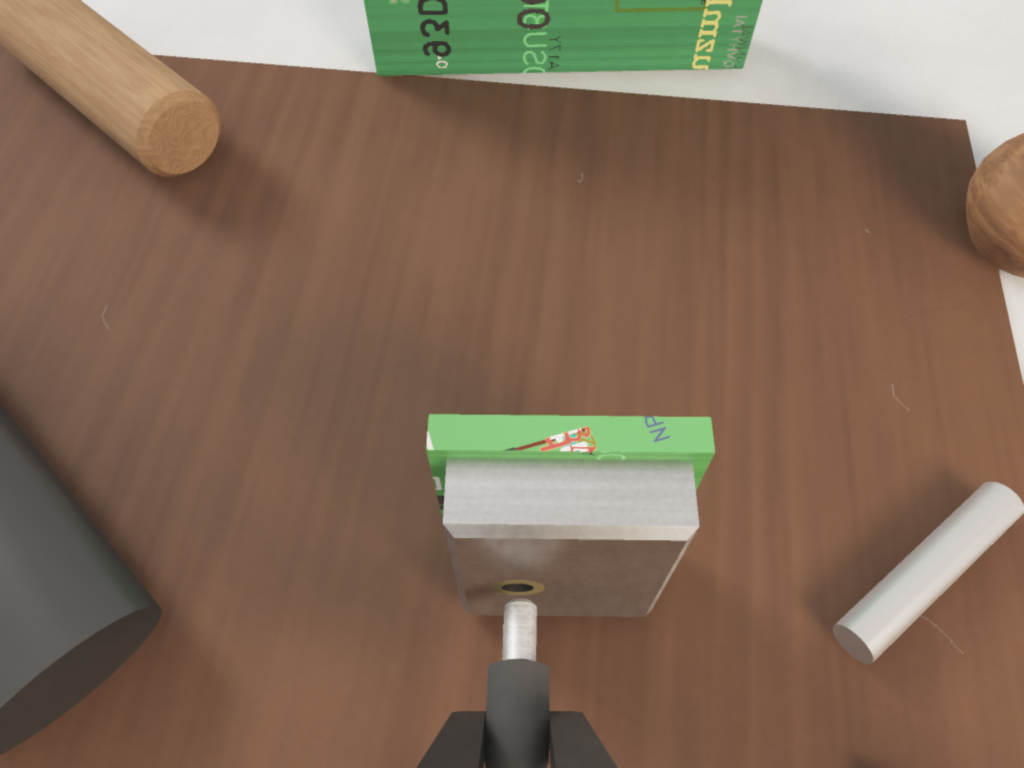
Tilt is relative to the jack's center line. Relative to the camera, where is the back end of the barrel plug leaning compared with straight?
Toward the camera
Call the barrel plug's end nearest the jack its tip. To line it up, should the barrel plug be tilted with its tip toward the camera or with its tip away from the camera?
Tilt it 6° with its tip toward the camera.
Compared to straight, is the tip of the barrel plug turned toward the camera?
No
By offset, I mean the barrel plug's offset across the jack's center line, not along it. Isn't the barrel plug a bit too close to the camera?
Yes
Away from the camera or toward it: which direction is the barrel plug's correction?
Away from the camera.
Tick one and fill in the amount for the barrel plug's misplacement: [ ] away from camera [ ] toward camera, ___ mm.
Toward camera, 3.6 mm
